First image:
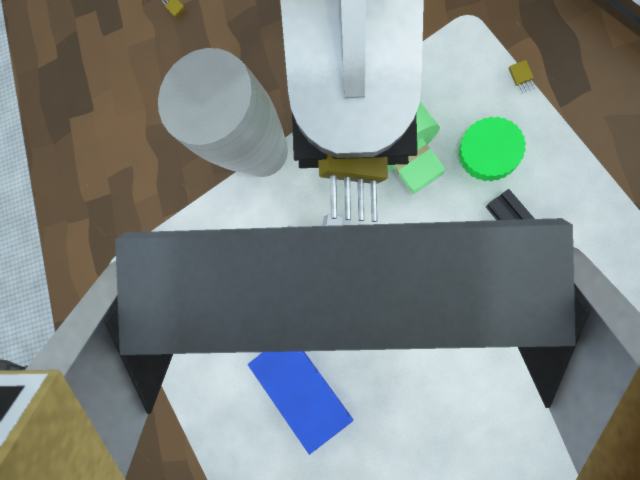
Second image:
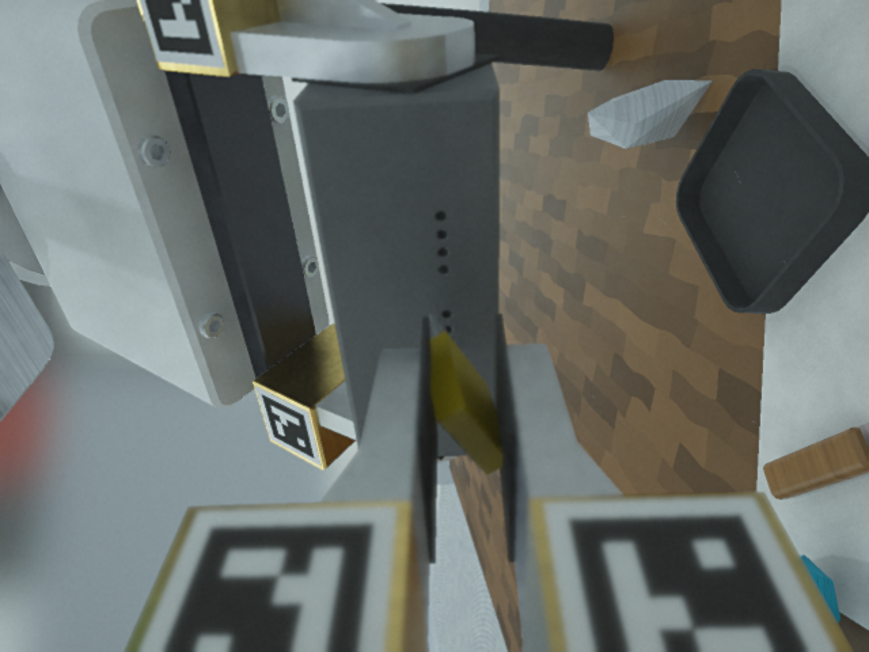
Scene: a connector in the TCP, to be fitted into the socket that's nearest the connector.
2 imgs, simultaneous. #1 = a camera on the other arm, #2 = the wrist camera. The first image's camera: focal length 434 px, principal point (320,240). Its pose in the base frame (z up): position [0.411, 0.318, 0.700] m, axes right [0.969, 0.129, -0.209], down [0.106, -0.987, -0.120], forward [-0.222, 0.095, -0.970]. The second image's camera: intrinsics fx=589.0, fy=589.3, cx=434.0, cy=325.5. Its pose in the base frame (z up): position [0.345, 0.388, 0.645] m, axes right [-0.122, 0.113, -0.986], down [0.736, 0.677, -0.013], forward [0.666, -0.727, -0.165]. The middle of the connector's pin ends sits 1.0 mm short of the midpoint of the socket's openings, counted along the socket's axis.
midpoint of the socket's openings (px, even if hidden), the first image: (363,225)
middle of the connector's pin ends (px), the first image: (354,219)
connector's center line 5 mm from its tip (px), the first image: (354,190)
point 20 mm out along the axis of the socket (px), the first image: (359,102)
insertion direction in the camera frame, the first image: [0.03, 1.00, 0.02]
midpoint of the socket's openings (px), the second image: (448,337)
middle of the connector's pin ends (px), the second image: (447,333)
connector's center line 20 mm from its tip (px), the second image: (474,436)
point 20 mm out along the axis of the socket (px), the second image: (448,439)
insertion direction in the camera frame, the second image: [0.02, -0.56, 0.82]
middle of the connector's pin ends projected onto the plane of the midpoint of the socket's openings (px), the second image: (447,329)
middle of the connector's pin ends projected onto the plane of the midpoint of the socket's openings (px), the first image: (354,226)
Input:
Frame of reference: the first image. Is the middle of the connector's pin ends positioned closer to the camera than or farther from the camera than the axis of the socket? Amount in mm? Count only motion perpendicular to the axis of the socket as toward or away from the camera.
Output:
0 mm
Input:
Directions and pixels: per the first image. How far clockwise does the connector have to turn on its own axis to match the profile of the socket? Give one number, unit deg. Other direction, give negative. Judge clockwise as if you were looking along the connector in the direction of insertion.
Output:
28
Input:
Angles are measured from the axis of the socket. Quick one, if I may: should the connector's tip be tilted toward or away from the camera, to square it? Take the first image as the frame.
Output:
Away
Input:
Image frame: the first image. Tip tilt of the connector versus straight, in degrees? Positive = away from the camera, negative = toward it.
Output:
-9°
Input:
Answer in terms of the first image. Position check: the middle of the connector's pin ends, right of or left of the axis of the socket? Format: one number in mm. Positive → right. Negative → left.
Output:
-1
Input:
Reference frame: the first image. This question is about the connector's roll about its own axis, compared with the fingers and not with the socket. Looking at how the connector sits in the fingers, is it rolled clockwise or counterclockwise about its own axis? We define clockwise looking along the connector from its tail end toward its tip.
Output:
counterclockwise
